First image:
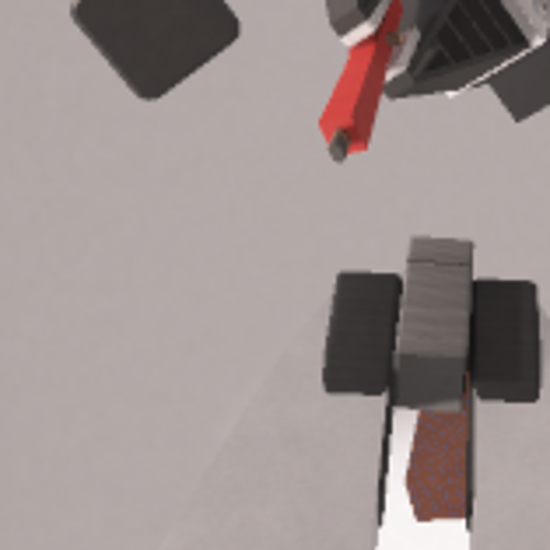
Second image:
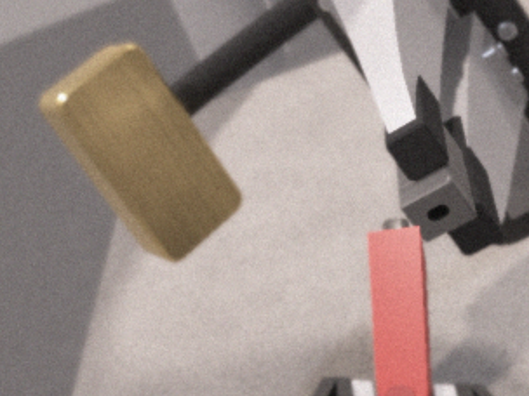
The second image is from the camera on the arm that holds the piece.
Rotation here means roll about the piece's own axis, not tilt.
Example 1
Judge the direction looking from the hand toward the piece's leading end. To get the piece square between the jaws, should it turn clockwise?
yes

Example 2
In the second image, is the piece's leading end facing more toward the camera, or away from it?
away

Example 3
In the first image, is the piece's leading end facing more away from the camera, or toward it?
toward
